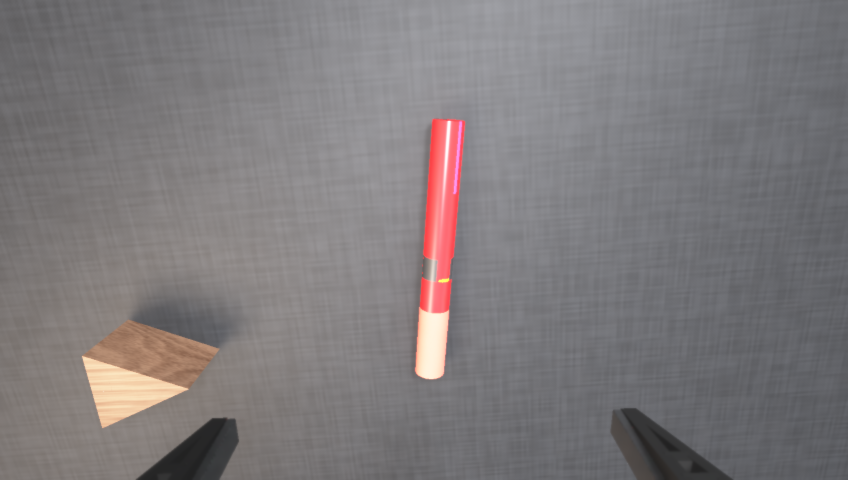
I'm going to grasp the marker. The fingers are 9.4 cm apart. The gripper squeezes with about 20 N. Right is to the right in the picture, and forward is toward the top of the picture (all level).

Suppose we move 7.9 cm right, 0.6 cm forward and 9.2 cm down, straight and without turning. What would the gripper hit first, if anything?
Nothing
